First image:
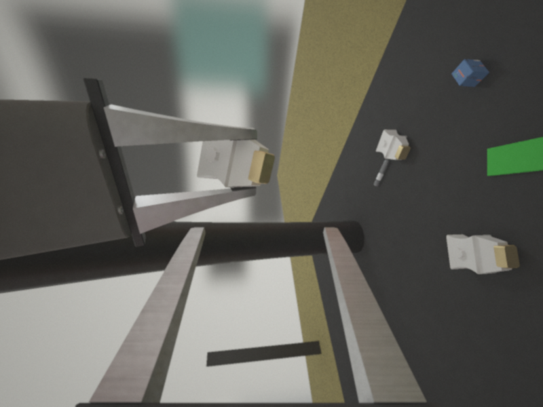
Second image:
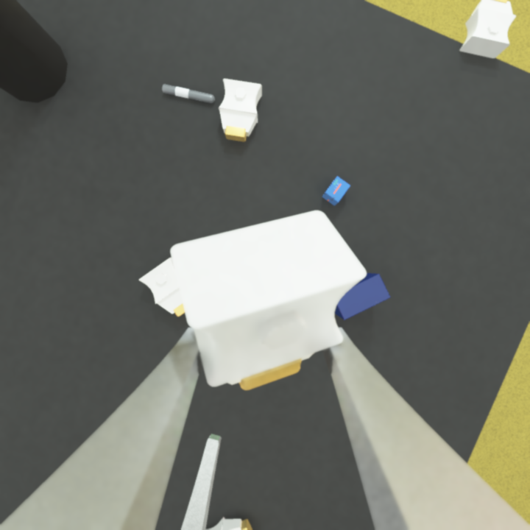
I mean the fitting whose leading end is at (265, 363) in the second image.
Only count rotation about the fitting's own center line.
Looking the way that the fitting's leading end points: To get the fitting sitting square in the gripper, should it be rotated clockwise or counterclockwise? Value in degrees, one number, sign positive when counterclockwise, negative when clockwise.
-19.9

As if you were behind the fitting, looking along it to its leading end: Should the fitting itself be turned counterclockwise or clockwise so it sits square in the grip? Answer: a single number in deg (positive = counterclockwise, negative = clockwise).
-19.9

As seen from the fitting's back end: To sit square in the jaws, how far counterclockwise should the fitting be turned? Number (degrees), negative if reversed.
-19.9

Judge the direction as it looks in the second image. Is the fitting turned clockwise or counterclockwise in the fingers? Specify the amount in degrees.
Counterclockwise, 19.9 degrees
